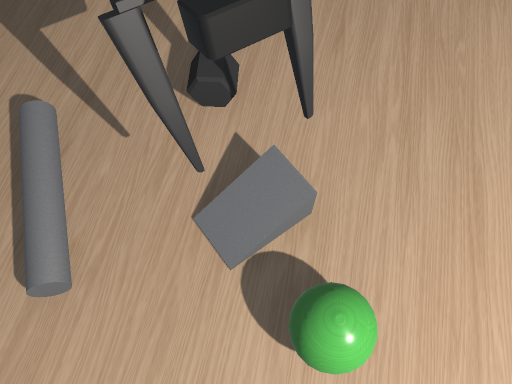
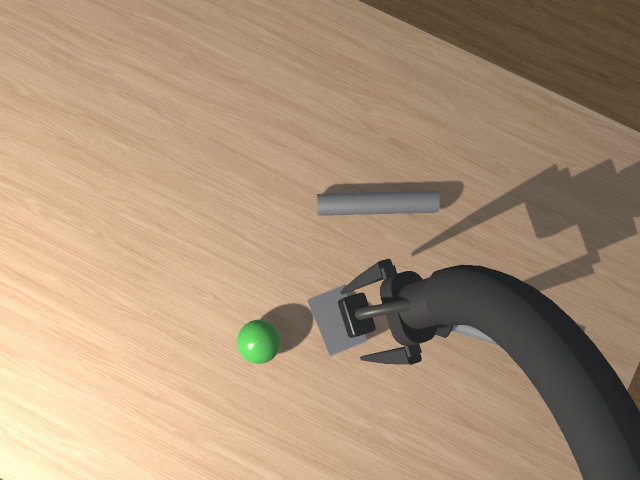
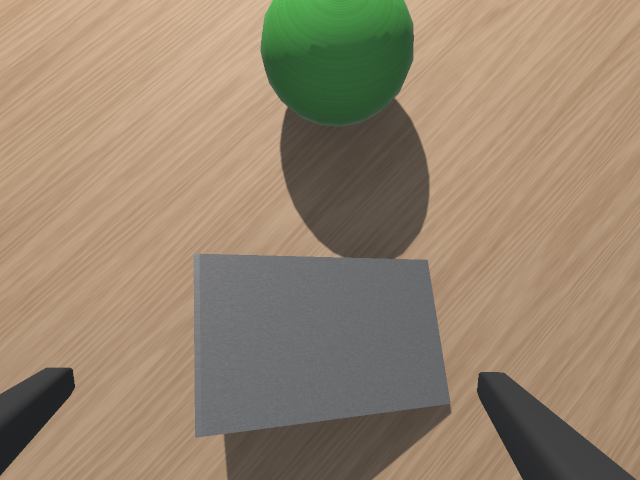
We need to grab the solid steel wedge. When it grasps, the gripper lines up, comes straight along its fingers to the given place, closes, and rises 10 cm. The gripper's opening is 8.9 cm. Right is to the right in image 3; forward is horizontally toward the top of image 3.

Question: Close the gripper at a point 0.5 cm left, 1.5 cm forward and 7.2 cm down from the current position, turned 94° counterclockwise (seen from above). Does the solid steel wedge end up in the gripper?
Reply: Yes.
